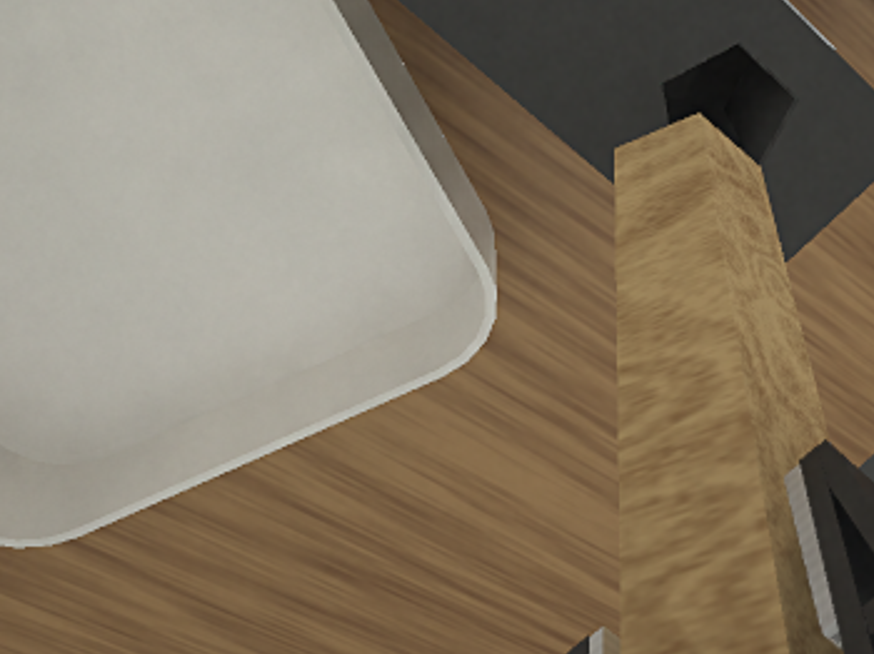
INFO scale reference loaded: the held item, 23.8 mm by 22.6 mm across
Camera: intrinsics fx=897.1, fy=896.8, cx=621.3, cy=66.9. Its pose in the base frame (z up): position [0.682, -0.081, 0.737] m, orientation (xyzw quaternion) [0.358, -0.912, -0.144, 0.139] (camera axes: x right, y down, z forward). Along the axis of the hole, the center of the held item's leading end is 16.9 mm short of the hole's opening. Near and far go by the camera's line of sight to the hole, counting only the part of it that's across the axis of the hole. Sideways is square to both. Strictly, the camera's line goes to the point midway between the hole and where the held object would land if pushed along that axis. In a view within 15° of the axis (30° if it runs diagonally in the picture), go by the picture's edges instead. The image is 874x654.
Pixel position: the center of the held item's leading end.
(683, 177)

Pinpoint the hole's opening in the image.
(725, 112)

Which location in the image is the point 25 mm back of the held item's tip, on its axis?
(696, 286)

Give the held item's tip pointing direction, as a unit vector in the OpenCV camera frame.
[-0.01, -0.49, 0.87]

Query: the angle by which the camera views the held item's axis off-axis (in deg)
36.9

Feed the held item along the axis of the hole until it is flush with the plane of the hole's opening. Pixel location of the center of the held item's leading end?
(670, 138)

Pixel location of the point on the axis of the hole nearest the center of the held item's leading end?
(745, 149)

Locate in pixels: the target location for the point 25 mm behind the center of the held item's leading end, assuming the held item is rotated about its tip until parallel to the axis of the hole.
(708, 253)

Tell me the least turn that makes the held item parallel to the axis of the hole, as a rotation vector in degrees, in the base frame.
[11, 6, -1]

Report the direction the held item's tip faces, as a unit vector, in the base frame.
[0.00, -0.19, -0.98]

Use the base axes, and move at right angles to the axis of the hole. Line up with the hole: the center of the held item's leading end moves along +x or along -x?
-x

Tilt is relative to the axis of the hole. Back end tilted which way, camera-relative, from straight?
Away from the camera.

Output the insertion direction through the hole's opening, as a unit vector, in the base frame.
[-0.11, 0.00, -0.99]

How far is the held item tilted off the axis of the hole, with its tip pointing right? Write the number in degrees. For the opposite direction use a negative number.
+7.8

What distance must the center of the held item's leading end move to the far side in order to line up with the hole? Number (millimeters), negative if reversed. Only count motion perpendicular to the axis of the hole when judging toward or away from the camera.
-0.4

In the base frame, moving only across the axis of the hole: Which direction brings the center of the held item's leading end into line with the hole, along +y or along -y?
-y

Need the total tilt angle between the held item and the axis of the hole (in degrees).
12.8
